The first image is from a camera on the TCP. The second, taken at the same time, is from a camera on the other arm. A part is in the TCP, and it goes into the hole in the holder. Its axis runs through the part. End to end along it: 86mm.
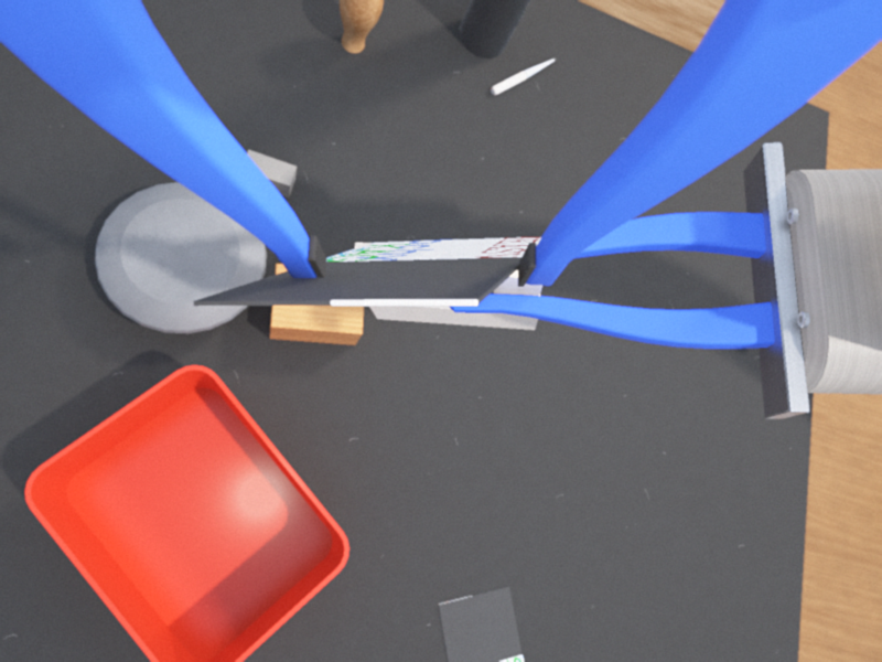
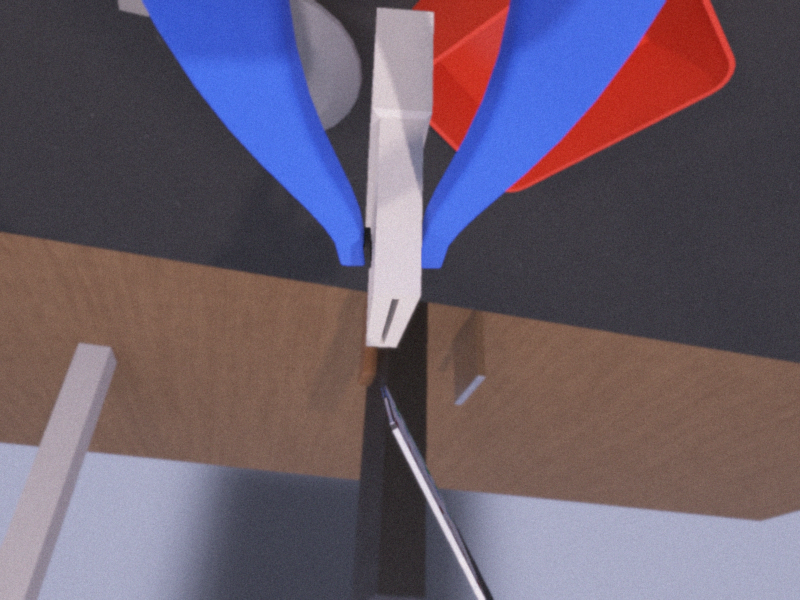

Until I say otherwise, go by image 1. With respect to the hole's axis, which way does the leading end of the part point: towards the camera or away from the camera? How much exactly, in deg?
27 deg away
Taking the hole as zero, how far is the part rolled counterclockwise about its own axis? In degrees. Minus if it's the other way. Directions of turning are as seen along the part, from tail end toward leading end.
+4
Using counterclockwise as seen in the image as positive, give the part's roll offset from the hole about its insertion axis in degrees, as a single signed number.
4
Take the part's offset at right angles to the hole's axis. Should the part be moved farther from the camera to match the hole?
Yes
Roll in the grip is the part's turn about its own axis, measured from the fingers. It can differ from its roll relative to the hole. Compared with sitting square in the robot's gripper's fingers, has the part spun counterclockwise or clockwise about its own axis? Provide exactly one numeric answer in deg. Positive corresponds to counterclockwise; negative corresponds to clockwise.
+6
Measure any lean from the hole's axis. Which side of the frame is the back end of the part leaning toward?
Left
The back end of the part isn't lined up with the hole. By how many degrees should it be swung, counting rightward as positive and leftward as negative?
+17°
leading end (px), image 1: (459, 241)
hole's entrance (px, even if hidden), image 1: (448, 260)
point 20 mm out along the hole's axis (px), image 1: (444, 236)
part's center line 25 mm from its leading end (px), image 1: (433, 252)
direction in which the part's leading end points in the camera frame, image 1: [0.30, -0.25, 0.92]
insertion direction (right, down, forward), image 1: [0.07, 0.24, 0.97]
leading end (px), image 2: (385, 397)
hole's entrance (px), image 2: (387, 326)
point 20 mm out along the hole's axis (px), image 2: (384, 413)
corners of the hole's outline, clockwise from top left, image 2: (391, 299), (399, 300), (384, 344), (379, 343)
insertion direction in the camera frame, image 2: [0.03, -0.97, 0.23]
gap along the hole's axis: 16.7 mm
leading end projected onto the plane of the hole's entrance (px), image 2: (387, 322)
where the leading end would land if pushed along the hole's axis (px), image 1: (461, 260)
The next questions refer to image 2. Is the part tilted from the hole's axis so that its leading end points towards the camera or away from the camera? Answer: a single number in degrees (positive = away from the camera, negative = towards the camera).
-15
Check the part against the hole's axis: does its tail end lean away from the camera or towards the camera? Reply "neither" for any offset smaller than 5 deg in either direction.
away
